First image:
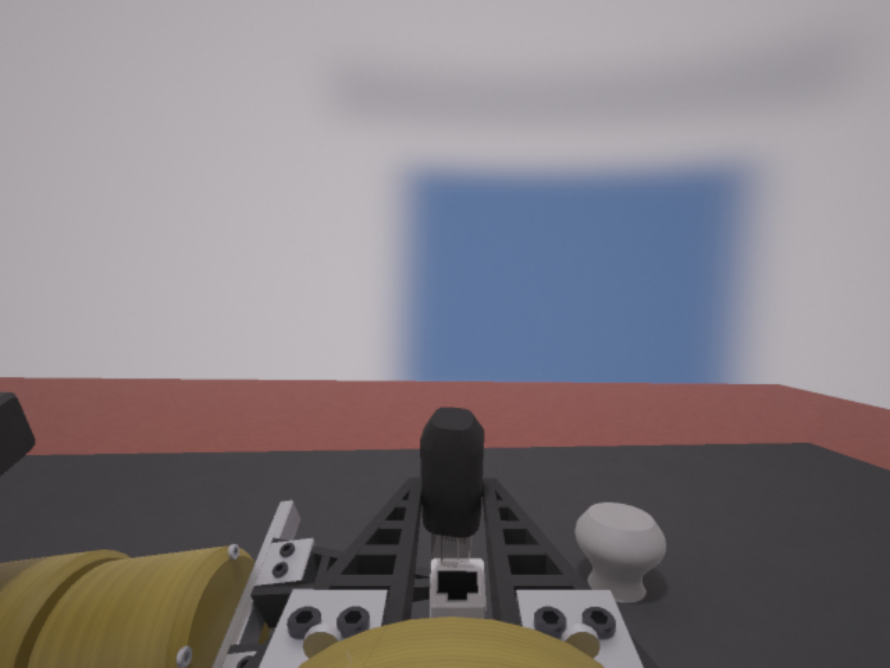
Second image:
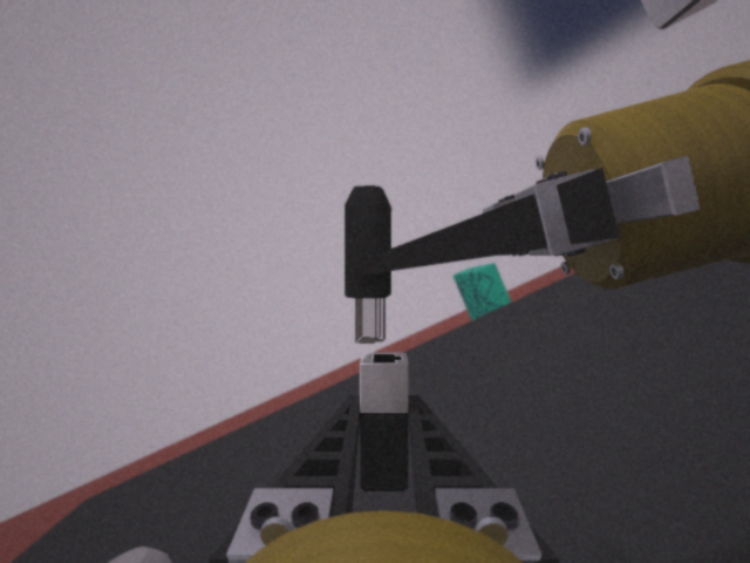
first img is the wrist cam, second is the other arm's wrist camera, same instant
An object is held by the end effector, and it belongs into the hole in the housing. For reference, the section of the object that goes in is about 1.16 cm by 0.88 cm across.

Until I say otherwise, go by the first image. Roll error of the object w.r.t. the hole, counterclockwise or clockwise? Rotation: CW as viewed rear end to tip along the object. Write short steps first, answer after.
Across its tip, its midline runs from [433, 548] to [470, 554]
Matched to the hole, that would run from [433, 551] to [470, 551]
So it's rolled about 9° clockwise
So: clockwise
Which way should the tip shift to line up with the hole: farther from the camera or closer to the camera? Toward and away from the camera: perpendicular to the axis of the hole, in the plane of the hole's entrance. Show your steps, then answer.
The first image: tip at [452, 551], hole at [457, 581]
The second image: tip at [368, 340], hole at [384, 358]
Let g be the gap along the axis, d the offset away from the first image's camera, and s the offset to the right in the first image
s ≈ -1.8 mm
In the first image it looks 8.2 mm out along the axis: 0.58 g + 0.82 d + 0.01 s = 8.2
In the second image it looks 6.1 mm out along the axis: 0.97 g + 0.24 s = 6.1
Solving: g = 6.7 mm, d = 5.3 mm
So: closer
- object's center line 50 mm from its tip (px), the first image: [452, 421]
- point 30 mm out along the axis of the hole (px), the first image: [458, 511]
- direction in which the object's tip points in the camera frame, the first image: [-0.01, 0.89, 0.45]
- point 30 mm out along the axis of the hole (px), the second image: [384, 271]
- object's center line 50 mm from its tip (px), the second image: [368, 192]
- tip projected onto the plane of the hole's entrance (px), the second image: [368, 359]
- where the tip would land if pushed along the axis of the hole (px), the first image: [452, 566]
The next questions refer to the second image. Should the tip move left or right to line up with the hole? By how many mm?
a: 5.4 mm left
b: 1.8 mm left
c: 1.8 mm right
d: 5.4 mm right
d
